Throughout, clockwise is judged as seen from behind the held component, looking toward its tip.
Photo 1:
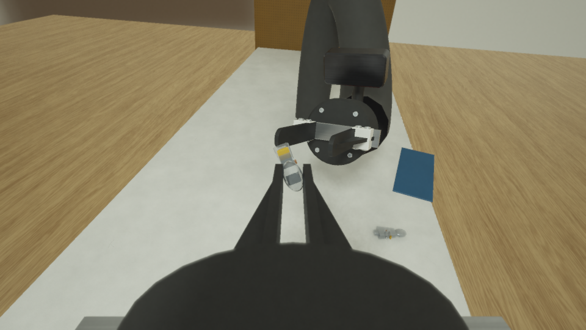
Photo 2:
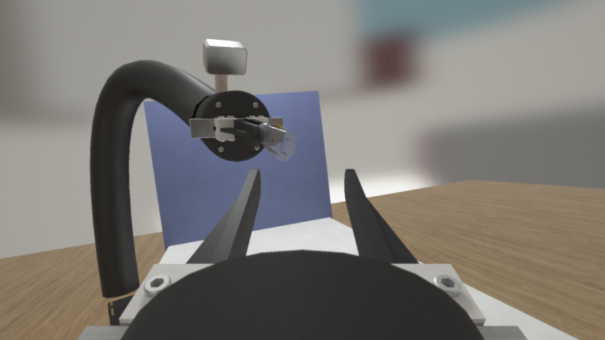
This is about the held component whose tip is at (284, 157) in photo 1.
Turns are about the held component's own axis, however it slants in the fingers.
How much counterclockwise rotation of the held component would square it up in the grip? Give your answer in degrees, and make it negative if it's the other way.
-19
